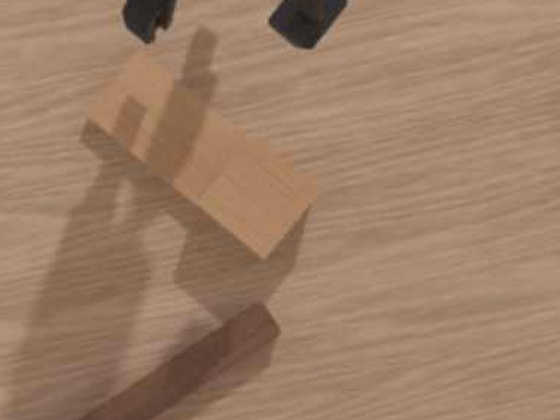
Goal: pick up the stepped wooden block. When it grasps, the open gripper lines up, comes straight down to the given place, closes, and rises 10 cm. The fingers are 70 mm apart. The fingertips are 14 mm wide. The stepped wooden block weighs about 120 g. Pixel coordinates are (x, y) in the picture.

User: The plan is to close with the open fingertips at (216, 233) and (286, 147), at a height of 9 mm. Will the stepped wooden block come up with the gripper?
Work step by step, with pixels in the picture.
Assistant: Way in: clear.
The fingers overlap it by 36 mm from their tips.
Width at the pads: 53 mm
Once gripped, the pads press on it head-on.
Weight: about 120 g
Center of mass: (224, 173), 20 mm horizontally from the middle of where it's gripped
The pads can hold that.
Answer: Yes
